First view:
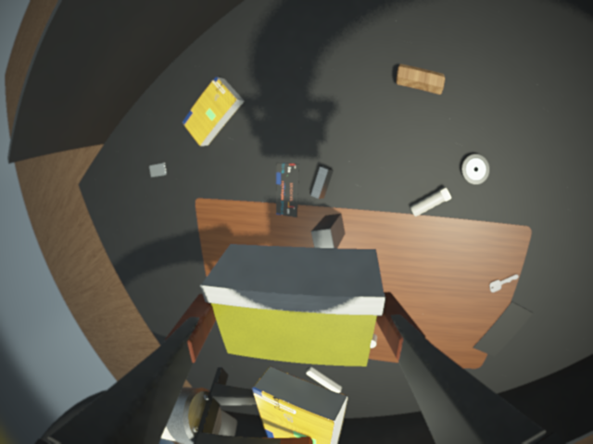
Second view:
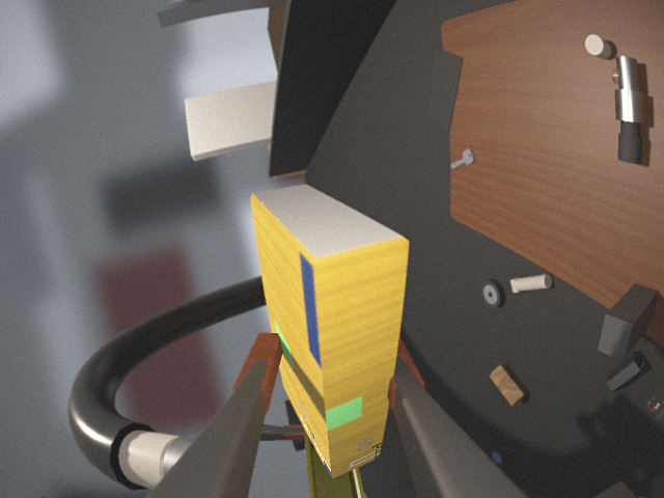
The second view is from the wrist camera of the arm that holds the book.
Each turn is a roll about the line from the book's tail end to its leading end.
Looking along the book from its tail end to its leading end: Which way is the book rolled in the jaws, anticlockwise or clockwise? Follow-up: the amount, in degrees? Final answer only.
anticlockwise, 24°
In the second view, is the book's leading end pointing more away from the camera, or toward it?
away
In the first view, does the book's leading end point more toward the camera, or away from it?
toward
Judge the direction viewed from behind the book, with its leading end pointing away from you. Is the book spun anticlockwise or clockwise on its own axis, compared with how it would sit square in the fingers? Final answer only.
anticlockwise
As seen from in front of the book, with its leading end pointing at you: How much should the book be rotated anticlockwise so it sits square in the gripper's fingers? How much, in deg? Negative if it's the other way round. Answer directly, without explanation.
+24
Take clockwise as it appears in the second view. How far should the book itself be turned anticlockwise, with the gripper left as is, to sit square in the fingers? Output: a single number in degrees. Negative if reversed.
-24
